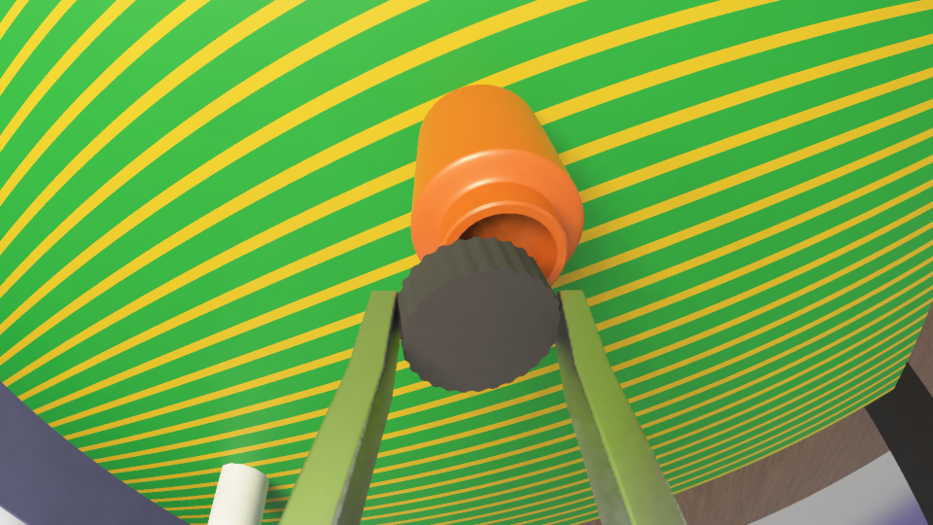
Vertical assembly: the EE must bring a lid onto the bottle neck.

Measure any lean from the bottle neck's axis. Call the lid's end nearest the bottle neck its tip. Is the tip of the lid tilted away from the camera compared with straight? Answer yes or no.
yes
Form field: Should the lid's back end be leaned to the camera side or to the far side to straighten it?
The back end should be leaned 2° to the far side.
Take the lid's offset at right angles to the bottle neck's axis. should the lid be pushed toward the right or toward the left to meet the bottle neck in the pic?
toward the right
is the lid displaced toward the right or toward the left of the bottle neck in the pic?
toward the left
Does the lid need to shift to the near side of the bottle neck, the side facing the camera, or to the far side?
near
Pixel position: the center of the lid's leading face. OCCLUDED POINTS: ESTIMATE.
(472, 302)
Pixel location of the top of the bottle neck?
(504, 259)
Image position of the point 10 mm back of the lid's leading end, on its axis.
(479, 322)
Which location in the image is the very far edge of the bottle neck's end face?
(510, 305)
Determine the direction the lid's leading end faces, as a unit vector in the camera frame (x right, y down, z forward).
[-0.20, -0.54, 0.81]
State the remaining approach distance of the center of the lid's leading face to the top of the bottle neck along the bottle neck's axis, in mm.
10 mm
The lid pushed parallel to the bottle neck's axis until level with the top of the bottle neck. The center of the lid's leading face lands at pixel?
(470, 282)
